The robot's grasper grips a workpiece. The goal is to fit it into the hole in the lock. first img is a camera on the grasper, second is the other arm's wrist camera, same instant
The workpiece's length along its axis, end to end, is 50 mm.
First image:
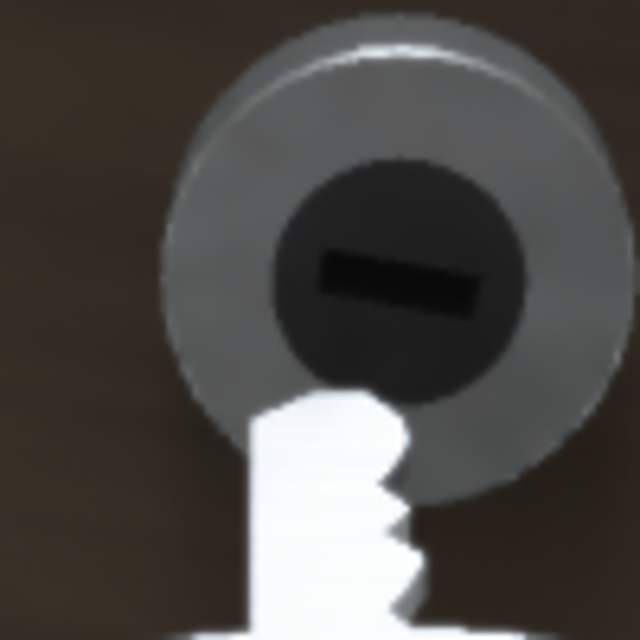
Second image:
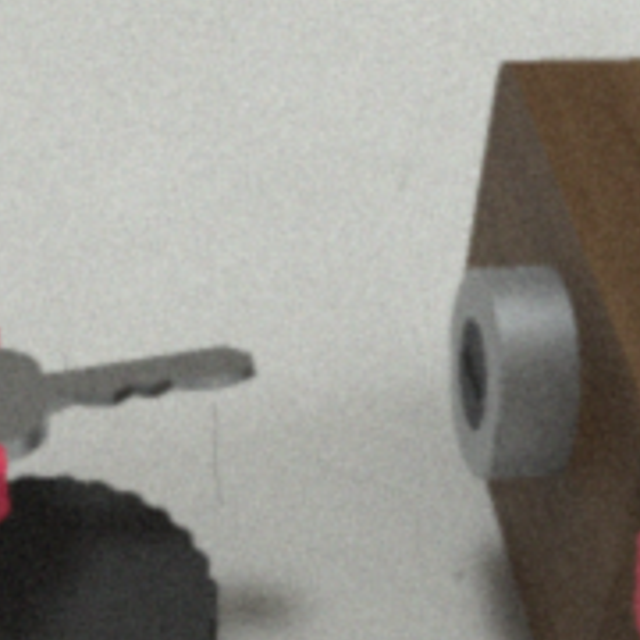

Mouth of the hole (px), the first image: [398, 284]
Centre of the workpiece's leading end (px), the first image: [339, 411]
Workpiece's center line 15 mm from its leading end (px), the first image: [346, 547]
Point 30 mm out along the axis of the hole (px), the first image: [406, 444]
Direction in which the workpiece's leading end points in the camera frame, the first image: [-0.02, -0.44, 0.90]
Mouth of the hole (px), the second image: [472, 374]
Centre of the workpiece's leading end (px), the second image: [253, 364]
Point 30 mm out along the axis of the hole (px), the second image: [236, 384]
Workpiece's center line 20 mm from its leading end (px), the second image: [95, 389]
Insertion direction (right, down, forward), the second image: [0.99, -0.04, 0.13]
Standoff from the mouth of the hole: 27.5 mm
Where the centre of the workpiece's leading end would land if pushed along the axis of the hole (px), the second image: [467, 356]
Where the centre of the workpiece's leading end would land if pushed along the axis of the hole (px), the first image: [341, 269]

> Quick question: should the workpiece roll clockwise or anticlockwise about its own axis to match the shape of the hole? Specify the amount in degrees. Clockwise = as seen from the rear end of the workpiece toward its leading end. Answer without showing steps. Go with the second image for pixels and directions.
11° clockwise

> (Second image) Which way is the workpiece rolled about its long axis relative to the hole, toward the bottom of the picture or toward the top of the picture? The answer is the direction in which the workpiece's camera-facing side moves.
Up

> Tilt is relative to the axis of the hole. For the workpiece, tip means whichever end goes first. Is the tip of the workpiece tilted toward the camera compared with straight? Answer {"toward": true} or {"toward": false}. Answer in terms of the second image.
{"toward": true}

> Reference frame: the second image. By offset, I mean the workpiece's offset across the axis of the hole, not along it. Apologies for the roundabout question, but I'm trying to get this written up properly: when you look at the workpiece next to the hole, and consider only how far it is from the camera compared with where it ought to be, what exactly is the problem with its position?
It's too far from the camera

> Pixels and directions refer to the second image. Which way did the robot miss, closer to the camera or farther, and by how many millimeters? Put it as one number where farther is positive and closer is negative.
+2.3 mm
